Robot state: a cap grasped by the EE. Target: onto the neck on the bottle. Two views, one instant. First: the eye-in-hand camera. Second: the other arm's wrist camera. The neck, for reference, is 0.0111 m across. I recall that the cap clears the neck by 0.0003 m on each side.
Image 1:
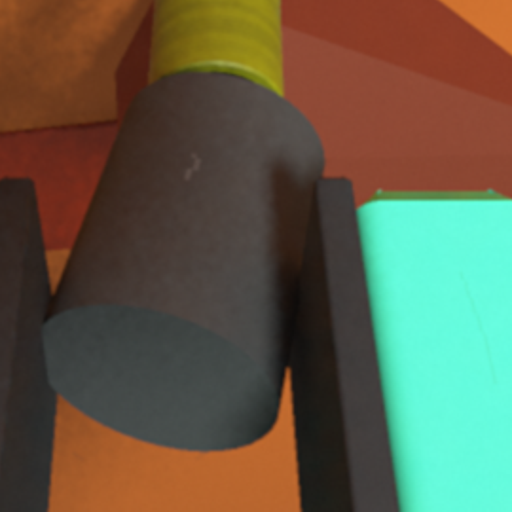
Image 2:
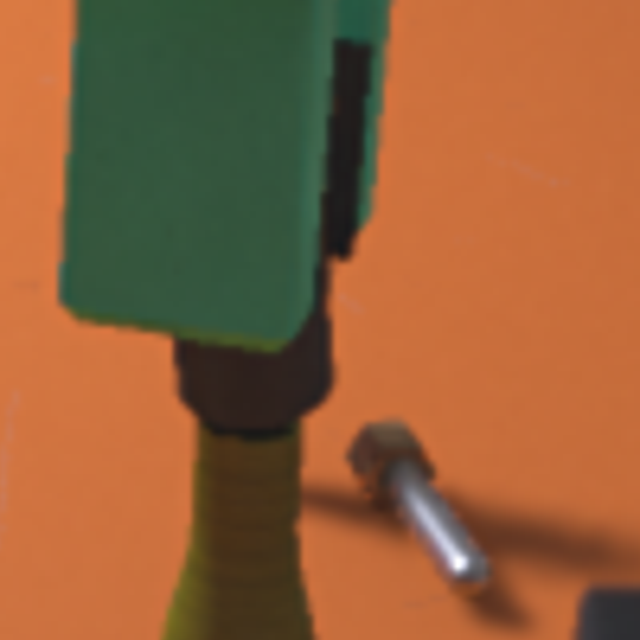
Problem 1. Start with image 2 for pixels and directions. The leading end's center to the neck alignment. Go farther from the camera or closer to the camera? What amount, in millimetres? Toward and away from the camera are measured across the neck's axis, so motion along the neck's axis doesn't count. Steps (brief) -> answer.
Image 2: leading end at (255, 385), neck at (250, 418)
Image 1: leading end at (222, 145), neck at (215, 108)
Let g be the gap along the axis, d the offset away from image 2's camera, and s the offset to the right in image 2
s ≈ 0.4 mm
In image 2 it looks 3.4 mm out along the axis: 0.91 g + 0.41 d = 3.4
In image 1 it looks 0.7 mm across the axis (right is positive): 0.98 d + 0.19 s = 0.7
Solving: g = 3.4 mm, d = 0.6 mm
=> Closer, 0.6 mm
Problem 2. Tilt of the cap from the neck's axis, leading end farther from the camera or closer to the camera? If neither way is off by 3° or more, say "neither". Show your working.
If it were straight, the cap would be seen about 66° from end-on
It's seen about 56° from end-on
Its rear end leans 66 - 56 = 10° closer to the camera, so its leading end points farther from the camera
=> Farther
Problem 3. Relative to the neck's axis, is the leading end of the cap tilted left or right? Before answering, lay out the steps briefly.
Leading end at (255, 385)
10 mm back along its center line: (248, 301)
If it were straight, that would be at (260, 293)
The difference has a component of 11.4 px left
At about 10.02 px/mm, that's 11.4 / 10.02 = 1.1 mm
Its rear end leans asin(1.1 / 10) = 6° that way, so its leading end points right
=> Right
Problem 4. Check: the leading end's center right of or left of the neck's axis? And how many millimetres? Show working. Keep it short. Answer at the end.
Leading end at (255, 385), neck at (250, 418)
Gap along the axis ≈ 3.4 mm
Pushed straight on, it lands at (254, 416)
Its miss has a component of 3.8 px right
Scale that way ≈ 9.85 px/mm
Offset = 3.8 / 9.85 = 0.4 mm
=> Right, 0.4 mm
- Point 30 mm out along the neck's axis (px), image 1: (207, 499)
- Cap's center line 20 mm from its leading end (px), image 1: (156, 374)
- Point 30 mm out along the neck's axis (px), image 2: (265, 137)
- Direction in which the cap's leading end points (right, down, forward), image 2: [0.07, 0.89, 0.46]
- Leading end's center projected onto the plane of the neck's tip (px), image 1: (223, 111)
